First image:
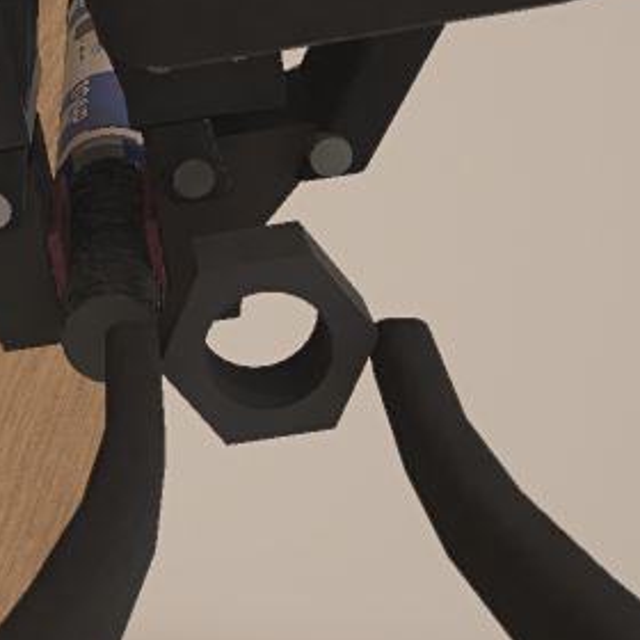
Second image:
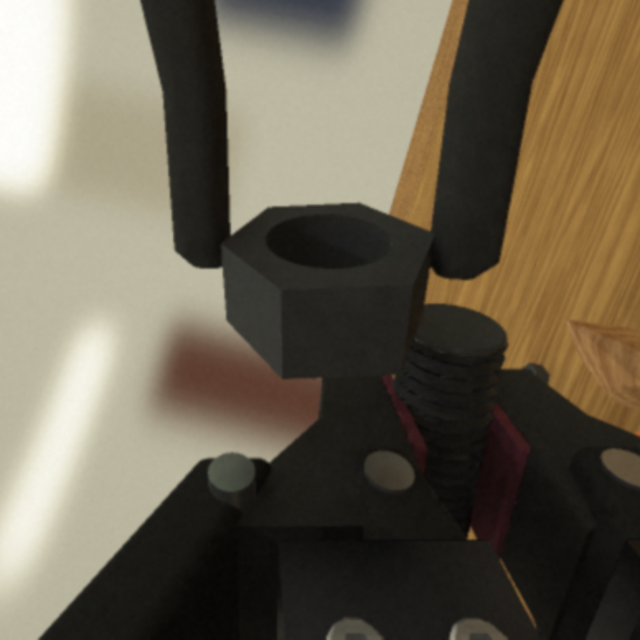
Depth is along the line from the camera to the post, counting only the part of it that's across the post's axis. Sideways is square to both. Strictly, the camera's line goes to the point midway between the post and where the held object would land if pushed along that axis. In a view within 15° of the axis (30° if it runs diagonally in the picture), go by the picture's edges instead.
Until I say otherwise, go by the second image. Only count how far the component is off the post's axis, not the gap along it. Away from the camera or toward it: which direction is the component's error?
Toward the camera.
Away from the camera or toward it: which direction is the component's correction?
Away from the camera.
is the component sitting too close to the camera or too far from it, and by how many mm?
too close to the camera, 7.6 mm
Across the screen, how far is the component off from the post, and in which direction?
14.1 mm to the left
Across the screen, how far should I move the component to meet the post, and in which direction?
14.1 mm to the right
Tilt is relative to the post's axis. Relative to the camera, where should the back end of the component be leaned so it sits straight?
Away from the camera
